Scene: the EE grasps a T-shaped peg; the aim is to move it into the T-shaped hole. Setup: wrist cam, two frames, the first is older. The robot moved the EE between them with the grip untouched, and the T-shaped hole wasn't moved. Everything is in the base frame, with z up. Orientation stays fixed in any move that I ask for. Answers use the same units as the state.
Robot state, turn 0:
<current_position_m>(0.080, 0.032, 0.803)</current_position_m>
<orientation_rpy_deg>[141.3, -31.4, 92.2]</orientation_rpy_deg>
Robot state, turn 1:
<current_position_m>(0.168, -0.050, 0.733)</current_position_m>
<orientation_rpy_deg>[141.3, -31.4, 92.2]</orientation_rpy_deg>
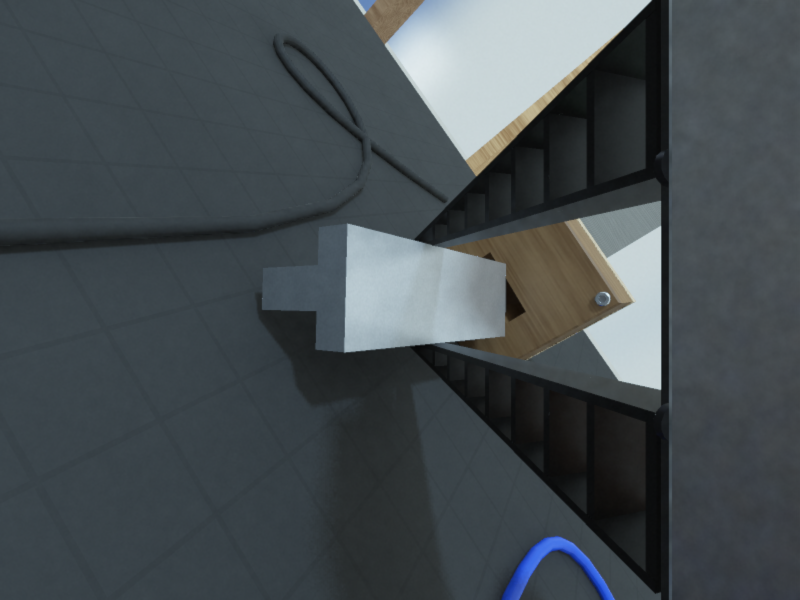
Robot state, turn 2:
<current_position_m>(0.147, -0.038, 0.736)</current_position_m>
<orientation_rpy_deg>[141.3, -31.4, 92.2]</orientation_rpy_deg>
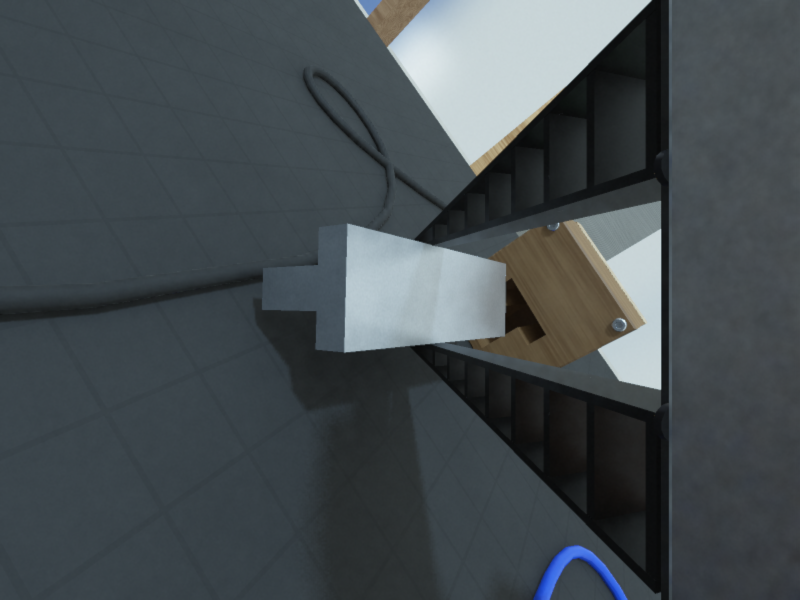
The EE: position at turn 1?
(0.168, -0.050, 0.733)
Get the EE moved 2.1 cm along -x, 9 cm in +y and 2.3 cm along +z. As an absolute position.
(0.126, 0.052, 0.759)
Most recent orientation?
[141.3, -31.4, 92.2]
